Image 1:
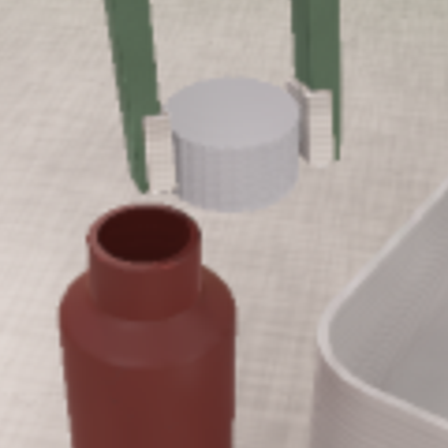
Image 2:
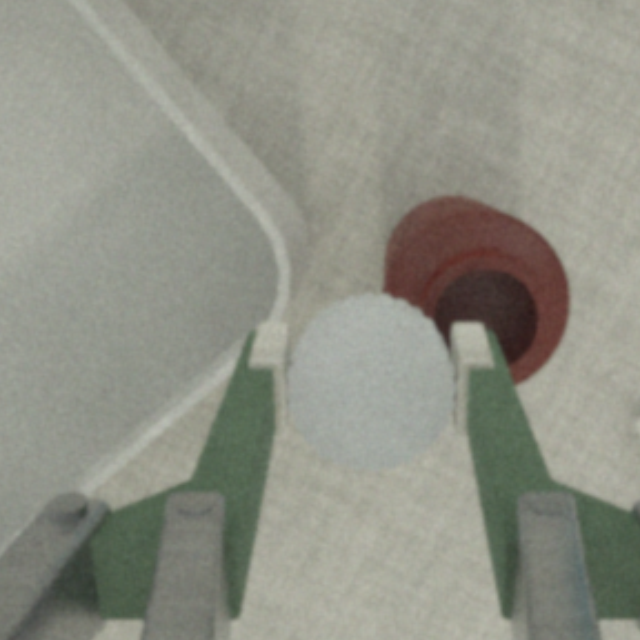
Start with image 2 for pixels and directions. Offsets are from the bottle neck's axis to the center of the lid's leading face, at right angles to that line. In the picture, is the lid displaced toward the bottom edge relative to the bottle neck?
Yes

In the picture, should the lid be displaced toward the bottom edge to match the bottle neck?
No

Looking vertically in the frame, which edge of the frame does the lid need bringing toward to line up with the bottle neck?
The top edge

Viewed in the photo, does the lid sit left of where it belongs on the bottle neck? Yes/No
Yes

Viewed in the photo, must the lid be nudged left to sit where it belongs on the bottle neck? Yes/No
No
